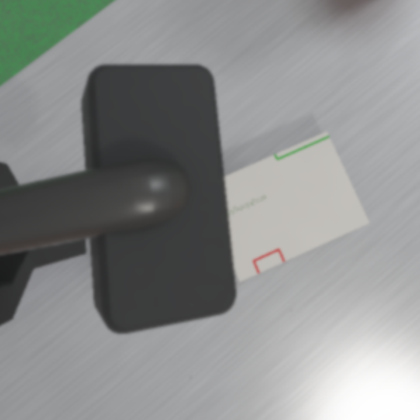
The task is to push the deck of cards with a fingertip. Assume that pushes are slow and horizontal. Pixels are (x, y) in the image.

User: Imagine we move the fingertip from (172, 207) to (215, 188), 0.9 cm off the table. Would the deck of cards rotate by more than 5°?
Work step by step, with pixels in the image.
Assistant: In the image, it goes mostly right.
The center of mass is at (283, 204).
The push's line passes above the center of mass.
Pushing right, above the center of mass, turns it clockwise.
Answer: Yes
